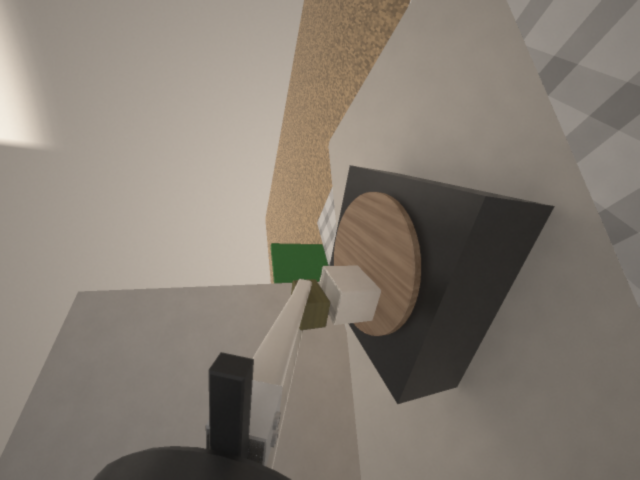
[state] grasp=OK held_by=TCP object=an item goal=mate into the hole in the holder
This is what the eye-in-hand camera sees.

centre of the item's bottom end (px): [320, 301]
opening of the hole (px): [328, 293]
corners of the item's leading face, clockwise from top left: [316, 280], [330, 301], [326, 326], [312, 301]
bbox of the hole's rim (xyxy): [319, 270, 339, 319]
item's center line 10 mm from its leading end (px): [309, 302]
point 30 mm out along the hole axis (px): [294, 295]
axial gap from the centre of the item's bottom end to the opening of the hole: 7.9 mm
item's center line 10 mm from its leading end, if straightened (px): [309, 302]
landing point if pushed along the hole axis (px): [329, 301]
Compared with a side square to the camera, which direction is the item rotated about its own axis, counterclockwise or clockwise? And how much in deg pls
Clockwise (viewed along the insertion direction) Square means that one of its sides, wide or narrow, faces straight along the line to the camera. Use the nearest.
clockwise, 36°
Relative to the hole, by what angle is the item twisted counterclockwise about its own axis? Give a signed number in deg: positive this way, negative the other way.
3
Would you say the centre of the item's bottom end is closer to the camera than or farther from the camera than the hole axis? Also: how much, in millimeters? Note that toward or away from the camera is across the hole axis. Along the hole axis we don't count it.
Can't tell exactly from this view: somewhere between 8.0 mm closer and 2.0 mm farther. A closer look or another angle would help.
